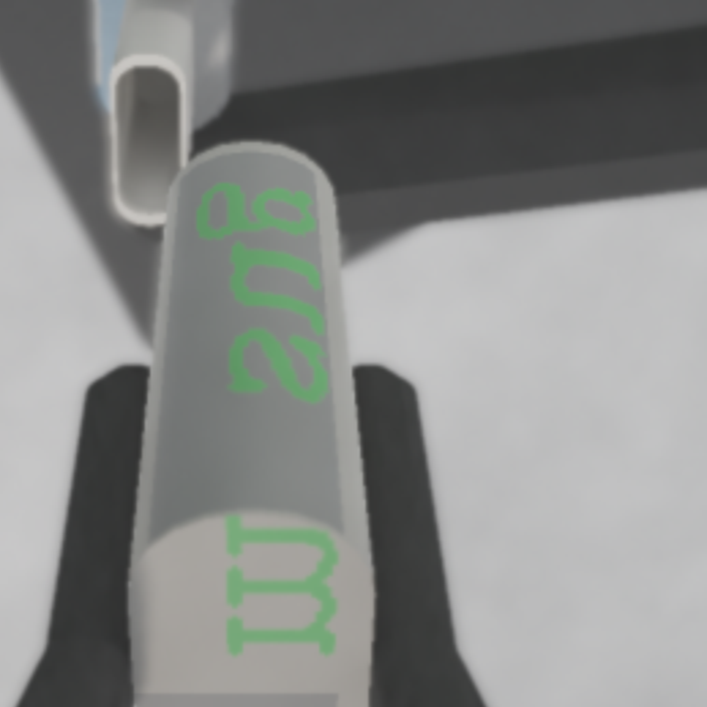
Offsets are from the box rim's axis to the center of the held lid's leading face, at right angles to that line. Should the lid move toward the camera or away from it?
toward
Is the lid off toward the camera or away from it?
away
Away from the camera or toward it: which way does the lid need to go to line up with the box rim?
toward
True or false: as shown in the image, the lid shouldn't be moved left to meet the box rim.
False
